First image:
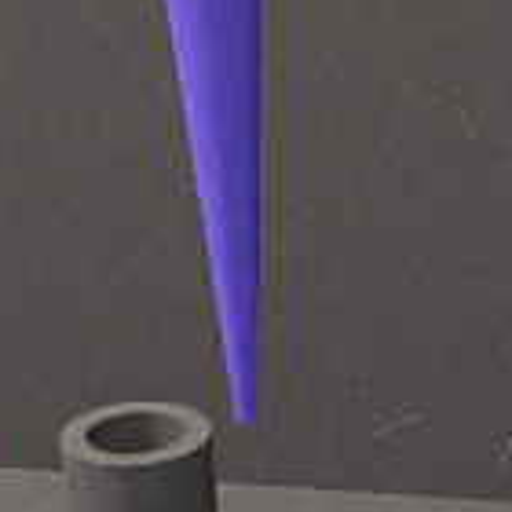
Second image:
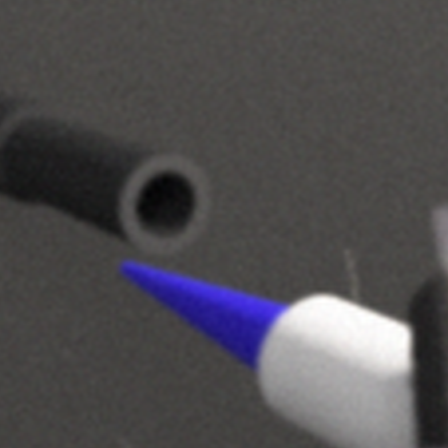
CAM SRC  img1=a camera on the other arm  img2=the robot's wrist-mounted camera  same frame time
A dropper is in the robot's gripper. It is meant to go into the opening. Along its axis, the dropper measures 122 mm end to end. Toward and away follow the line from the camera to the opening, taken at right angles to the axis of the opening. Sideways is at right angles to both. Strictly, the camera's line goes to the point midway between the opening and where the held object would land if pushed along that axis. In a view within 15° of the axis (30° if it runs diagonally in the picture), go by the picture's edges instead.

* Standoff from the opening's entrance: 1.6 mm
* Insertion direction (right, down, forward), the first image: [0.06, 0.85, 0.52]
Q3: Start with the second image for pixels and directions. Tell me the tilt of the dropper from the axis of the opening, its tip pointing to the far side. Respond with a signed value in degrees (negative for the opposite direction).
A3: 0
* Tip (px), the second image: (125, 269)
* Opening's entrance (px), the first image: (135, 432)
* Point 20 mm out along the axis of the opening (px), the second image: (228, 228)
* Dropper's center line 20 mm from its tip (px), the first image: (233, 242)
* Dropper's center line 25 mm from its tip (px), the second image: (201, 305)
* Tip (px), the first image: (247, 419)
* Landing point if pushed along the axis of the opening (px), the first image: (248, 432)
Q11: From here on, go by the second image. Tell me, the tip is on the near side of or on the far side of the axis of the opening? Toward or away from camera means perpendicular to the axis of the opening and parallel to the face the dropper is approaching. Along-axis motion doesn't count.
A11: Near side
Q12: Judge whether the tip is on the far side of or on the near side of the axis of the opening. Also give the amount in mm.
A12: 2.9 mm to the near side
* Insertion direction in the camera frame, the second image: [-0.55, -0.20, 0.81]
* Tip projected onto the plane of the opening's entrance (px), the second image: (121, 267)
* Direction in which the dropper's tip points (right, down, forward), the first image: [0.06, 0.85, 0.52]
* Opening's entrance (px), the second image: (166, 204)
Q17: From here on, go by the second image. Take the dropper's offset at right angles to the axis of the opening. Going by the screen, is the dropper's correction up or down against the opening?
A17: The correction is up on the screen.
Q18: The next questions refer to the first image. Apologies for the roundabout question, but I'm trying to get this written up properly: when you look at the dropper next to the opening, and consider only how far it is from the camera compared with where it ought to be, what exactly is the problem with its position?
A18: It's too close to the camera
